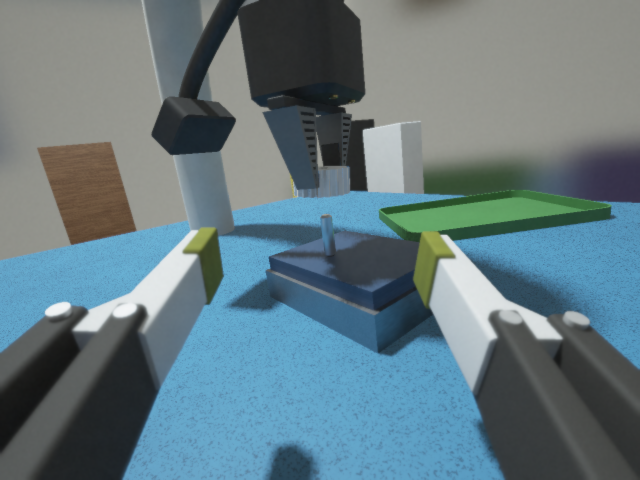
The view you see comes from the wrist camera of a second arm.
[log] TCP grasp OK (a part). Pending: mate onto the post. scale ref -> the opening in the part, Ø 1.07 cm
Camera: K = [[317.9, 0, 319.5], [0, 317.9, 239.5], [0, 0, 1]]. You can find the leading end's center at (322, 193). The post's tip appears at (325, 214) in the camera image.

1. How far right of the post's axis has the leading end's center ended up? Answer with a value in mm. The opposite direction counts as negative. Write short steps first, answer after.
Leading end at (322, 193), post at (325, 214)
Gap along the axis ≈ 15.9 mm
Pushed straight on, it lands at (324, 214)
Its miss has a component of 0.8 px left
Scale that way ≈ 1.35 px/mm
Offset = 0.8 / 1.35 = 0.6 mm
Final answer: -0.6
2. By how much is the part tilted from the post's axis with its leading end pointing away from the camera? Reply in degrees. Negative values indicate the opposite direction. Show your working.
If it were straight, the part would be seen about 83° from end-on
It's seen about 81° from end-on
Its upper end leans 83 - 81 = 2° toward the camera, so its leading end points away from the camera
Final answer: 2
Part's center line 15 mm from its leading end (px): (320, 172)
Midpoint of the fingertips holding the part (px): (322, 183)
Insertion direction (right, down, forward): [0.13, 0.96, 0.27]
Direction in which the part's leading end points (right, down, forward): [0.06, 0.96, 0.29]
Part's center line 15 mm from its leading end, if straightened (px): (319, 172)
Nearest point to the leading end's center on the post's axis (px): (322, 193)
